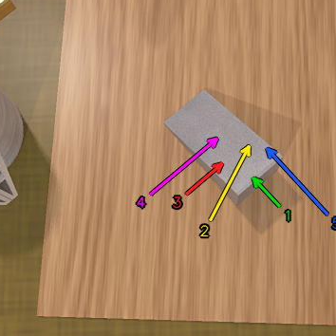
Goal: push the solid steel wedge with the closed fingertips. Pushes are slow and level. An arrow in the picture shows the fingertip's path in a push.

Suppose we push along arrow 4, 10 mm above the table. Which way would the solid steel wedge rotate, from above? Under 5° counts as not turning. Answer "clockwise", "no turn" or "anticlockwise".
clockwise
